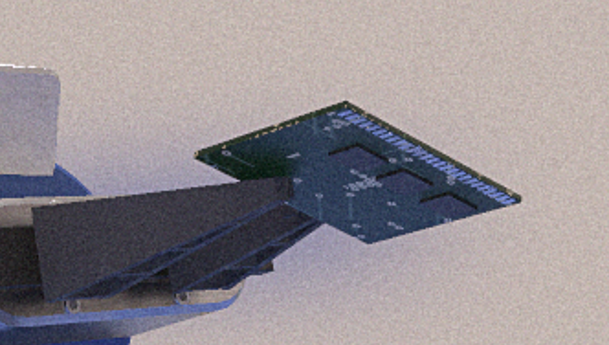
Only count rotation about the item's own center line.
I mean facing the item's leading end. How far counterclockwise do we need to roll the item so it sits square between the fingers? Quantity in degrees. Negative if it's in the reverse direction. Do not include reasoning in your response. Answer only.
23
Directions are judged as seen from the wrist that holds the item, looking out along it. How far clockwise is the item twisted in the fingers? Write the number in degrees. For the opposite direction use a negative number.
-23
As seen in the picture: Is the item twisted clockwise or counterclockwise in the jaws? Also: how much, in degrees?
clockwise, 23°
